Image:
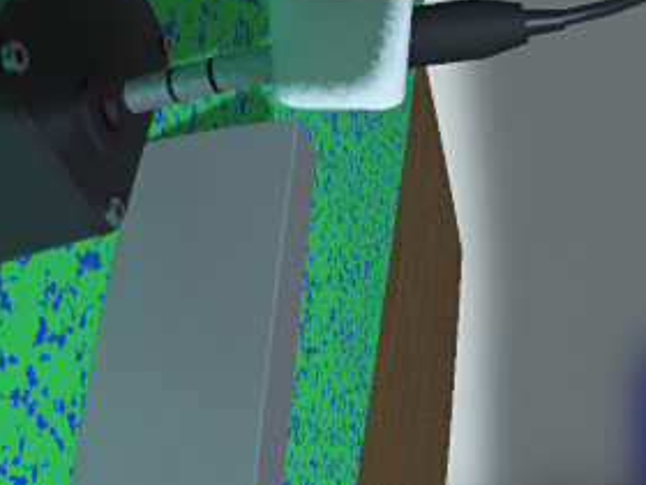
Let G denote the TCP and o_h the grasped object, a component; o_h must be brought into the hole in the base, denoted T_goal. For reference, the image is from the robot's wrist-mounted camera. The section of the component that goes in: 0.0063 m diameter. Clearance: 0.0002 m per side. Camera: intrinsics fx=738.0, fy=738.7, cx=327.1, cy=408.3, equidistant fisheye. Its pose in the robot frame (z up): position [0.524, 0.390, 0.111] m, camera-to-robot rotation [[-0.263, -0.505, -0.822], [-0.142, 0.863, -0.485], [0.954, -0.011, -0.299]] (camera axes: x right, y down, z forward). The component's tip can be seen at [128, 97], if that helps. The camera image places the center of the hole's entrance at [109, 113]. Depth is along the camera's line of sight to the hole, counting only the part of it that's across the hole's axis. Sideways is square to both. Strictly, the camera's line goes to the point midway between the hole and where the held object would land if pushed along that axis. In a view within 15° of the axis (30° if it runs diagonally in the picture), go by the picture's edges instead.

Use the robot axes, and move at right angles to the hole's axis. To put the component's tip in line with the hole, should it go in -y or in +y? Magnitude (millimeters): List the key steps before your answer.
Move down in the image ≈ 1.7 mm, along [-0.87, 0.49, 0.07]
Move away from the camera ≈ -1.0 mm, along [-0.50, -0.86, -0.12]
y: 1.7 × 0.49 + -1.0 × -0.86 = 1.7 mm
So: +y, 1.7 mm

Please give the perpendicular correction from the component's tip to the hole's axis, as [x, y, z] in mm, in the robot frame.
[-1.0, 1.7, 0.2]

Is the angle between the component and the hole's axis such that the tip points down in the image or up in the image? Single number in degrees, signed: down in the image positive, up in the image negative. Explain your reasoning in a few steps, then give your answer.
Tip at [128, 97]
50 mm back along its center line: [414, 37]
If it were straight, that would be at [413, 26]
The difference has a component of 10.4 px down in the image
At about 6.16 px/mm, that's 10.4 / 6.16 = 1.7 mm
Its rear end leans asin(1.7 / 50) = 2° that way, so its tip points up in the image
So: -2

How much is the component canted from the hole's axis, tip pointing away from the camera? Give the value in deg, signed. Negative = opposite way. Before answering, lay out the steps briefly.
If it were straight, the component would be seen about 67° from end-on
It's seen about 63° from end-on
Its rear end leans 67 - 63 = 4° toward the camera, so its tip points away from the camera
So: +4

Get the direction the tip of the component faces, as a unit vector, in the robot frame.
[-0.01, 0.06, -1.00]

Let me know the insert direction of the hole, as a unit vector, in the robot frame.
[0.00, 0.14, -0.99]

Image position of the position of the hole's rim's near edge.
[102, 115]

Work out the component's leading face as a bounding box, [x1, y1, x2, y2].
[122, 85, 134, 109]

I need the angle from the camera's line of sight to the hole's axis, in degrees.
65°

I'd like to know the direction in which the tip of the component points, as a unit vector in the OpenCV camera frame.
[-0.96, 0.07, 0.27]

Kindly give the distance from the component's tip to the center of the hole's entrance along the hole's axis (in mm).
3.8 mm

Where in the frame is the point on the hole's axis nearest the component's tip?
[129, 107]

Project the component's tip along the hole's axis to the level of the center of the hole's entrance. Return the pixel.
[109, 103]
